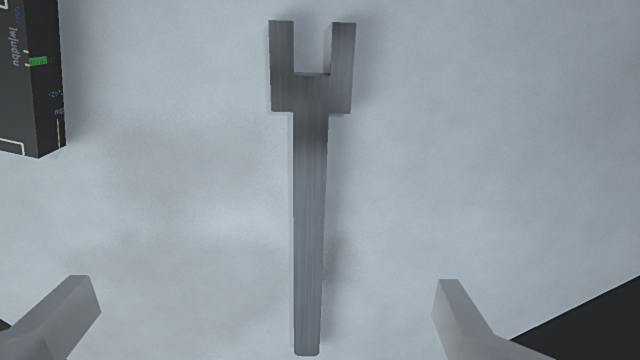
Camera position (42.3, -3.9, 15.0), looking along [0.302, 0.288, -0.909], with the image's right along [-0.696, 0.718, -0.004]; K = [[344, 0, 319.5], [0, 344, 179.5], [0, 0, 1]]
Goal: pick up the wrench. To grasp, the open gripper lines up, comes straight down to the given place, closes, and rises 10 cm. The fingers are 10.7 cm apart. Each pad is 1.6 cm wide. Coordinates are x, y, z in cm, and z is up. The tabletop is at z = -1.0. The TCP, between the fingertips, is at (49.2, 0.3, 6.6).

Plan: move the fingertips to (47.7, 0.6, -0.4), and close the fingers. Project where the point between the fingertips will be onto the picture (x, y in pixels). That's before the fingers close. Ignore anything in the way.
(309, 179)

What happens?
It's held firmly, and lifts cleanly.

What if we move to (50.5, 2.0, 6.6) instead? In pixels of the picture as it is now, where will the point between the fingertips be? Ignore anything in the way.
(278, 343)

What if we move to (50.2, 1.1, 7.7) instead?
(257, 356)

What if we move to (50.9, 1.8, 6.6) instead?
(265, 346)
